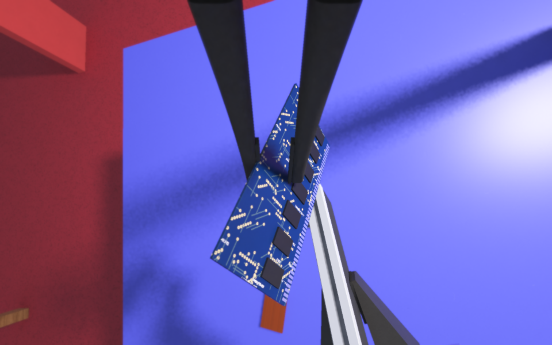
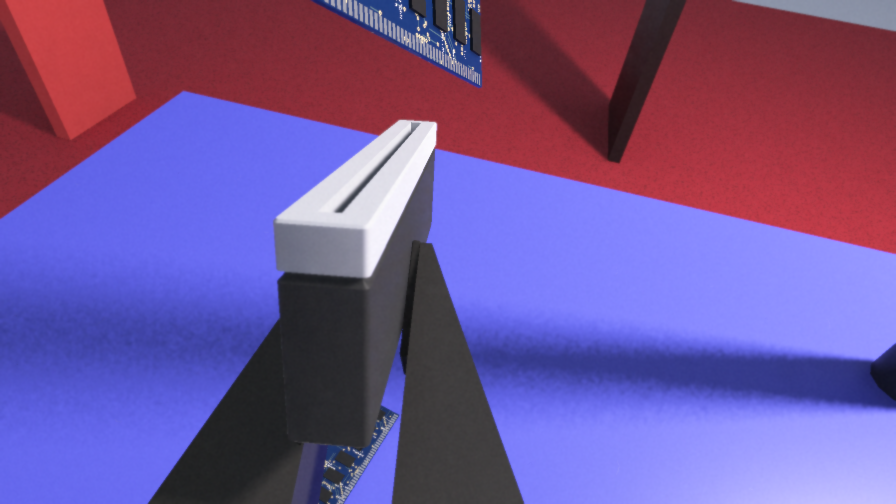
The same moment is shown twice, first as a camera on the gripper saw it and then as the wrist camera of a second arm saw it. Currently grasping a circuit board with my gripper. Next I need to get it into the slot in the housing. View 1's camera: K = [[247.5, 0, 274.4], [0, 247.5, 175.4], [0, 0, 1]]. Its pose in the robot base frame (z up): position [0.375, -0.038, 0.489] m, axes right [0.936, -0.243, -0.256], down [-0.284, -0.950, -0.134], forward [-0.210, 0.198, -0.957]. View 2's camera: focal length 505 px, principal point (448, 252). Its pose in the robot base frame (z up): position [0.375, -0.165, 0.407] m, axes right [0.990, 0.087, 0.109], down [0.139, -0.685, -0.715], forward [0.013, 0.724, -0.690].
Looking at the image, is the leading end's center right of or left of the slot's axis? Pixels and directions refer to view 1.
left
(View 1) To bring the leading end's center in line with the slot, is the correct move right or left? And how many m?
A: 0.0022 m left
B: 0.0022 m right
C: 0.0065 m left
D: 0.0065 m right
B
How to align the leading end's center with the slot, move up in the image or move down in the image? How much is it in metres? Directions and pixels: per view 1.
down, 0.0277 m
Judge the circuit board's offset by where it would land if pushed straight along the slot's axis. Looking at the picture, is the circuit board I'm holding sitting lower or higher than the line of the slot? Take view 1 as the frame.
higher
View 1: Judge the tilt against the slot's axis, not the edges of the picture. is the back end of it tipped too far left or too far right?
left
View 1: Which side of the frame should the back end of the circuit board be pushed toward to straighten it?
Right
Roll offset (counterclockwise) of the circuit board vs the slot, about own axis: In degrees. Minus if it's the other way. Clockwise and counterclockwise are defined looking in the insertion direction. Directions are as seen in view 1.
-21
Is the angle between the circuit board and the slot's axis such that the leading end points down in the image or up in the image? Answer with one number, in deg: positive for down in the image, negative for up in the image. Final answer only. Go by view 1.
14
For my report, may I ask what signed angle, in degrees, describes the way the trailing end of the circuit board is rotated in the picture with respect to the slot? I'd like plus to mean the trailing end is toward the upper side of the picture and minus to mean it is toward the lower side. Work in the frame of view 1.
+14°
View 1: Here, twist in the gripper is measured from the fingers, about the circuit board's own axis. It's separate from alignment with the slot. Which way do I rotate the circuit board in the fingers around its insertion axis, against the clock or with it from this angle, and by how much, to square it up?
Against the clock, 22°
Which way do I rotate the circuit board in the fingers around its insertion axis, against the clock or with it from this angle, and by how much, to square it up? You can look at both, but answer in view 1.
Against the clock, 22°
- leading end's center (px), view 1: (311, 210)
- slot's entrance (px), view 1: (329, 269)
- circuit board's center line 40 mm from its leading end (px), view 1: (273, 161)
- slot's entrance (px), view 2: (390, 149)
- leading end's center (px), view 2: (413, 52)
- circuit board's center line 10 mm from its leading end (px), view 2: (412, 13)
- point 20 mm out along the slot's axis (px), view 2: (392, 53)
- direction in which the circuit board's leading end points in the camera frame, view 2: [0.03, 0.99, 0.10]
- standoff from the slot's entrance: 0.0205 m
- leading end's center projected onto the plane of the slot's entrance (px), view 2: (411, 132)
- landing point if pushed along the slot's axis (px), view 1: (320, 221)
